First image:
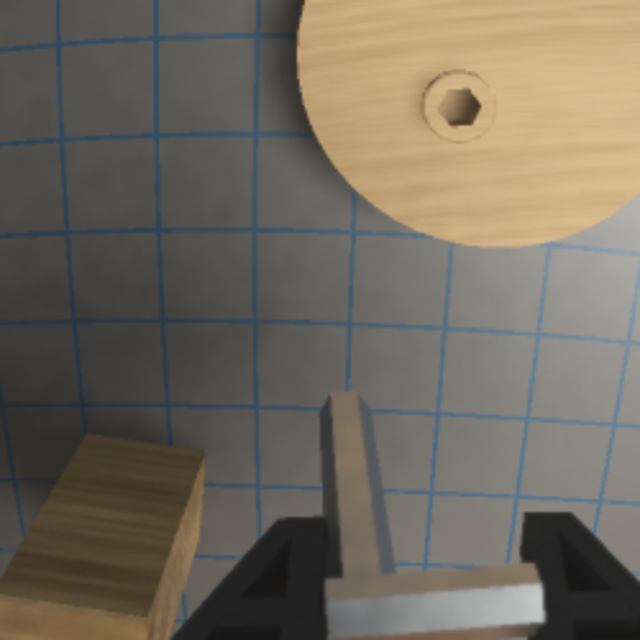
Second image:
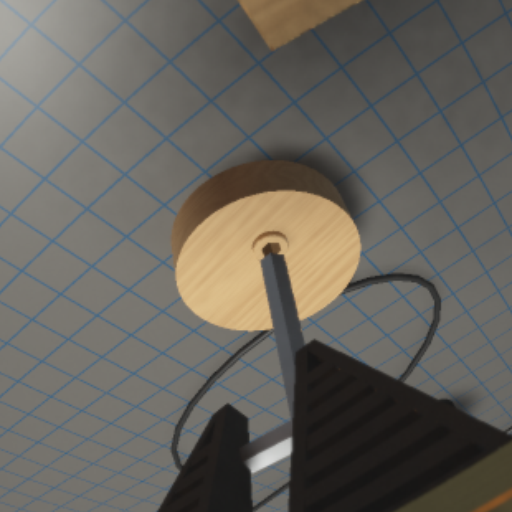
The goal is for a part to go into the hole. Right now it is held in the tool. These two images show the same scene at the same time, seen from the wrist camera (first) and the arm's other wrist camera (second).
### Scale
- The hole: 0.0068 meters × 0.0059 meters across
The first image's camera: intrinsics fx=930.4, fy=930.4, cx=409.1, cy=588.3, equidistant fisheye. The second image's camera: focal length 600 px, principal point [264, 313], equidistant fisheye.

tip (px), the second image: [273, 261]
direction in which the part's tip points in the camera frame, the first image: [-0.10, -0.57, 0.81]
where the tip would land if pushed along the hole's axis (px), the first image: [355, 305]
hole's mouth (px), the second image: [271, 249]
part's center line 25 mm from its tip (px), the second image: [292, 352]
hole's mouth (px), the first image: [459, 107]
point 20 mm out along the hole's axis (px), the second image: [285, 294]

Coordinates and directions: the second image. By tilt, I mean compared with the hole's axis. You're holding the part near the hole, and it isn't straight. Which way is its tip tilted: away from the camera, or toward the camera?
toward

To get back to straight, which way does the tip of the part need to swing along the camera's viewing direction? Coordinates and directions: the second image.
Away from the camera
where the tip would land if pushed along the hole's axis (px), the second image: [240, 158]
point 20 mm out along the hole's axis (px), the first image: [470, 121]
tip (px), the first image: [344, 410]
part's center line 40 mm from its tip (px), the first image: [363, 600]

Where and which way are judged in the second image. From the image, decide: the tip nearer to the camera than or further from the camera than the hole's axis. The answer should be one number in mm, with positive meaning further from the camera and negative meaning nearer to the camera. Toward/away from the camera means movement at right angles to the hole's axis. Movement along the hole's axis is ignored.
-36.6

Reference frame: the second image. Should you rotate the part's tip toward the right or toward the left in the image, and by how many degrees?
Toward the left, 4.0°
